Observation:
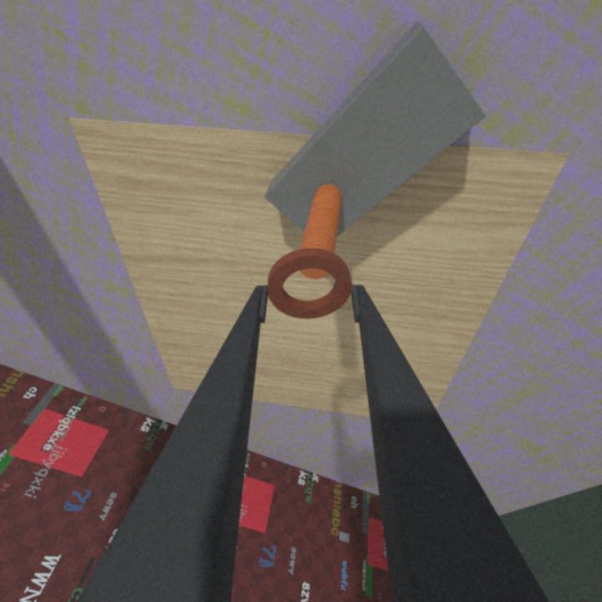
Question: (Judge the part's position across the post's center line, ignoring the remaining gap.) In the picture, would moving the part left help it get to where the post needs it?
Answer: No

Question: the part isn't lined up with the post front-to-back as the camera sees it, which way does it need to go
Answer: back, away from the camera

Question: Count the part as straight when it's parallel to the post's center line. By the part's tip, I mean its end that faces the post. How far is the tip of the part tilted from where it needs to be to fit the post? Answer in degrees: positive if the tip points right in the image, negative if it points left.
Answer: -12°
